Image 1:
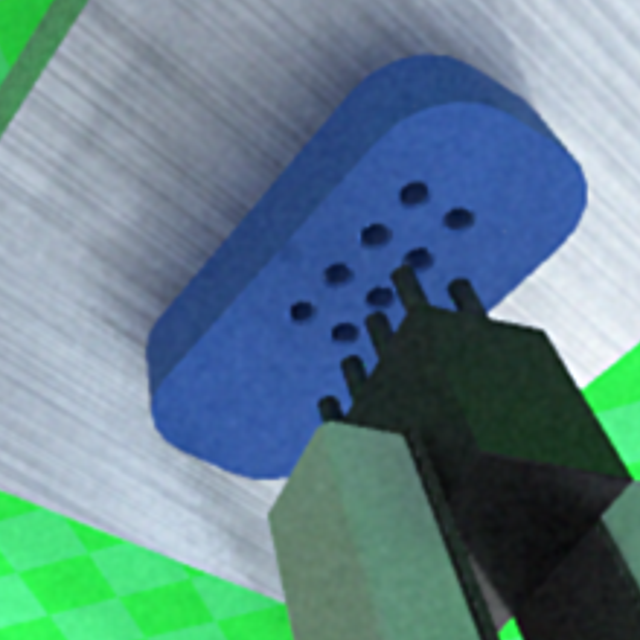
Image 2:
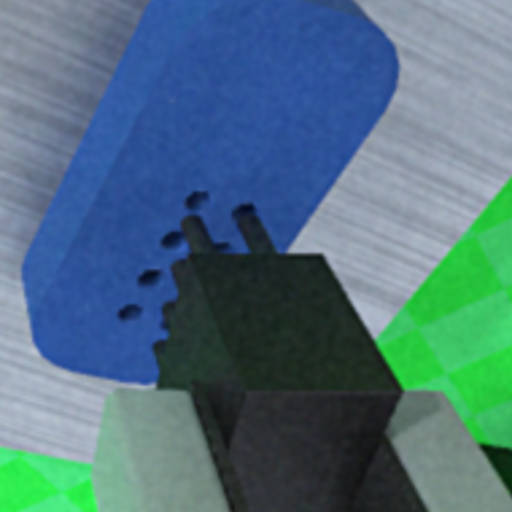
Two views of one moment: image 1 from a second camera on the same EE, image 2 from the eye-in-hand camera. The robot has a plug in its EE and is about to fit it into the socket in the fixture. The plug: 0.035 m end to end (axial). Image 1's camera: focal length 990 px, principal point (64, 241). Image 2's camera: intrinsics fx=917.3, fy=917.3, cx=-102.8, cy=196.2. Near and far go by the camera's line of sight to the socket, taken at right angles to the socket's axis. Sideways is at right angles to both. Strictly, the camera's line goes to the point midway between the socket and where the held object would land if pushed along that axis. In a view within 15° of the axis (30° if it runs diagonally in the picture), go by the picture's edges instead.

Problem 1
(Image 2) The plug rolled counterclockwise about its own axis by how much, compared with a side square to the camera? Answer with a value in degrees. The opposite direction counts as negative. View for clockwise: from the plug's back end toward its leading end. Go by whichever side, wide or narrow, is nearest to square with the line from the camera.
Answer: -27
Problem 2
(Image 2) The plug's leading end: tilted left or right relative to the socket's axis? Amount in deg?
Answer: 0°
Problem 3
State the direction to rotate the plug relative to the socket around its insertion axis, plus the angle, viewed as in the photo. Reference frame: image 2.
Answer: clockwise, 16°
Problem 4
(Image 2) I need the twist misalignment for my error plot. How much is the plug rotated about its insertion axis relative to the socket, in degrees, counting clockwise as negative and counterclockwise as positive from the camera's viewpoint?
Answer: 16°
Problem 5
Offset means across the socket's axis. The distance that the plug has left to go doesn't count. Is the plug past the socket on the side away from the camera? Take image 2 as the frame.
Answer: No
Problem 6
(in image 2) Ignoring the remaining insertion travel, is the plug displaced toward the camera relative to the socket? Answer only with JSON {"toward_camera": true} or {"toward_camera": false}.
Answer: {"toward_camera": true}
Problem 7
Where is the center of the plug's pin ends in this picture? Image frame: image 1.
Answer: (390, 347)
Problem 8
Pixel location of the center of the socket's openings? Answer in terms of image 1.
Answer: (378, 268)
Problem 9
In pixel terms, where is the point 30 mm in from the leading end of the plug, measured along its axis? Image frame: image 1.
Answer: (462, 527)
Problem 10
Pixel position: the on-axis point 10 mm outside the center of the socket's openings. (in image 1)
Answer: (396, 312)
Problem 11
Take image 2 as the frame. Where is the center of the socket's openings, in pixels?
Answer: (186, 266)
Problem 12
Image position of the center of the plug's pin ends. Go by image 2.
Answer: (203, 287)
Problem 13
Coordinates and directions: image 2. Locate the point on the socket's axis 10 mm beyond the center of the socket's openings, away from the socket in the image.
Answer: (203, 309)
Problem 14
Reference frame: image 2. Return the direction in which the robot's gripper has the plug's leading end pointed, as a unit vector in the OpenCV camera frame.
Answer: [0.00, -0.58, 0.81]
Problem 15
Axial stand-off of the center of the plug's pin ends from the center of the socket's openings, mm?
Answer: 11 mm
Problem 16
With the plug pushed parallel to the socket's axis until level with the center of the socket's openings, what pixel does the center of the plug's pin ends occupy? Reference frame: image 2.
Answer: (183, 241)
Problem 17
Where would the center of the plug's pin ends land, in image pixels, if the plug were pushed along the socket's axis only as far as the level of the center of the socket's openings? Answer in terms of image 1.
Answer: (370, 297)
